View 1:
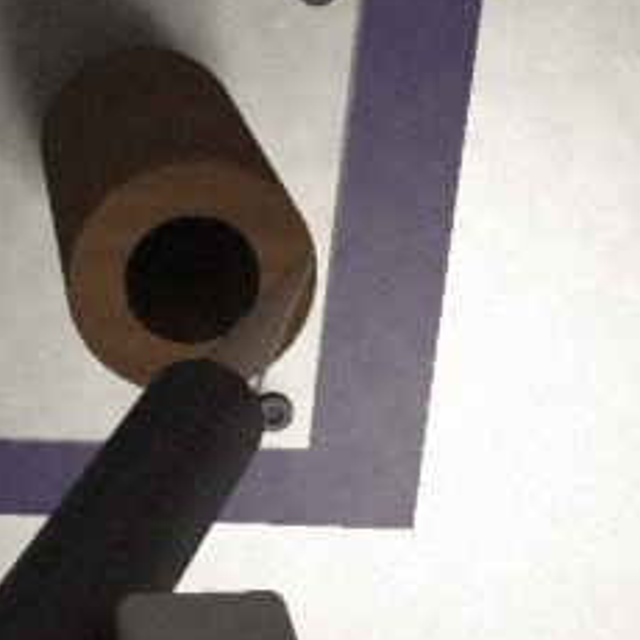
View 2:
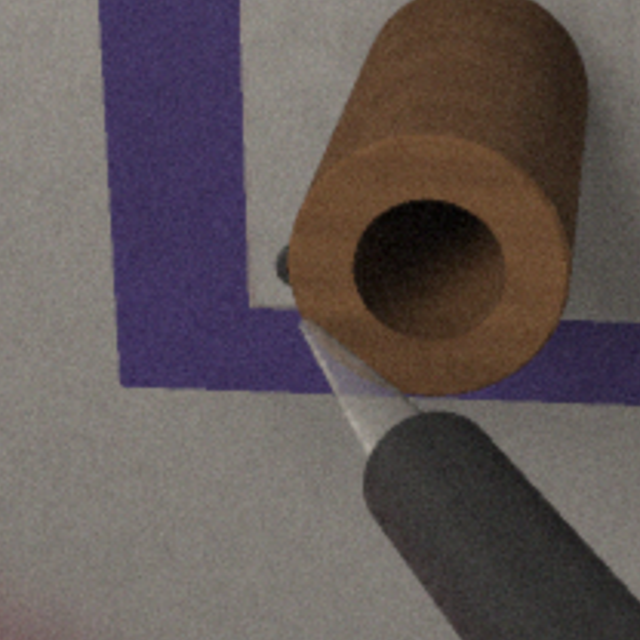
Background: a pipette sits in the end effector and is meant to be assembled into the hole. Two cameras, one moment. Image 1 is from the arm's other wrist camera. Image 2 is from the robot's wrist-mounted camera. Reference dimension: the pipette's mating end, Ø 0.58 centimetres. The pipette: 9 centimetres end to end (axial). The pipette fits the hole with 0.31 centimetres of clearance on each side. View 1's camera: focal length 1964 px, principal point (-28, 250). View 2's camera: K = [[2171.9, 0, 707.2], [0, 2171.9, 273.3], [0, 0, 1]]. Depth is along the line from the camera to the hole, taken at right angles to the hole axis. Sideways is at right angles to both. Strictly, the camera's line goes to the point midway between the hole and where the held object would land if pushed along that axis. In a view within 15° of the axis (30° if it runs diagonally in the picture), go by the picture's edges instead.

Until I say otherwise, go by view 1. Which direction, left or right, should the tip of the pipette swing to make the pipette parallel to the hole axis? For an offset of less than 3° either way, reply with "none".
left
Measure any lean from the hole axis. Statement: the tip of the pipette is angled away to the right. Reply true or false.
true
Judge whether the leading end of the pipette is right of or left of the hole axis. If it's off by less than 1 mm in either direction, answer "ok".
right
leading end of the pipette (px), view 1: (305, 262)
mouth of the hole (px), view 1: (192, 280)
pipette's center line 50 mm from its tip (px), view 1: (125, 532)
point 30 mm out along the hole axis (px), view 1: (241, 411)
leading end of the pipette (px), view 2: (307, 325)
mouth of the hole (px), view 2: (429, 270)
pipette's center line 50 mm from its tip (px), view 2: (523, 590)
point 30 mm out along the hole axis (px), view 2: (385, 440)
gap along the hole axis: 4 mm
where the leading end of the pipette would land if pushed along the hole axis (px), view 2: (314, 305)
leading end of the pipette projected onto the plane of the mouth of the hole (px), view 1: (298, 248)
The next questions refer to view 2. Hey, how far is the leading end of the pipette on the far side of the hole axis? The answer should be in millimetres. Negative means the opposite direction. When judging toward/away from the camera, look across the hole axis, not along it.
+6
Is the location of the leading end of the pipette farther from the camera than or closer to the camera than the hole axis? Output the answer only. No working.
farther
